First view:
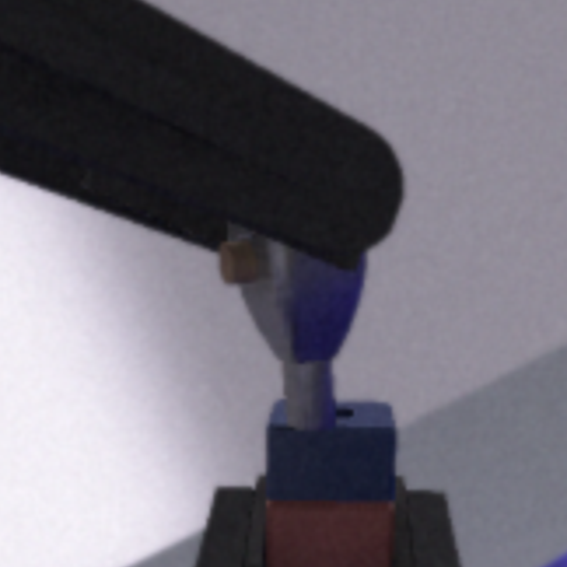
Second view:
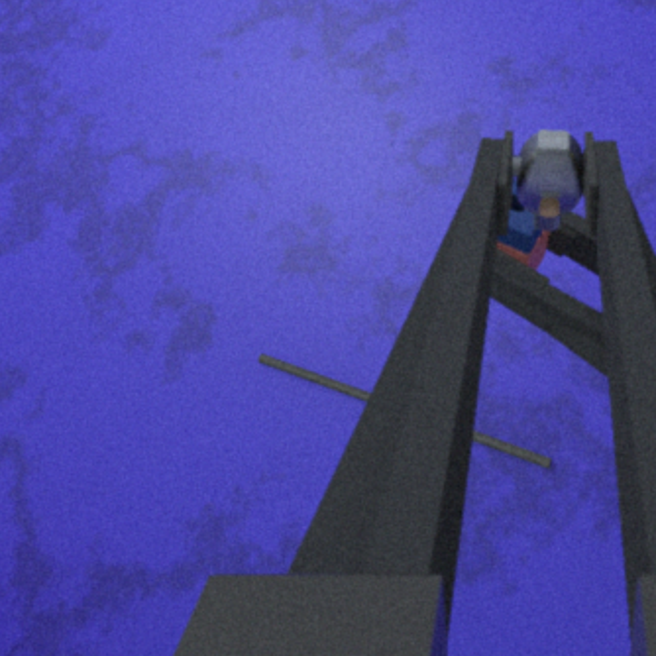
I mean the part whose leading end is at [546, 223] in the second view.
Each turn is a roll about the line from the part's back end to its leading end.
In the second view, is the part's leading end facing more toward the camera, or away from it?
away
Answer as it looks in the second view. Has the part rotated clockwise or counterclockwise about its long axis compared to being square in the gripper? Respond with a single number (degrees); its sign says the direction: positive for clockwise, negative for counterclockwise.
0
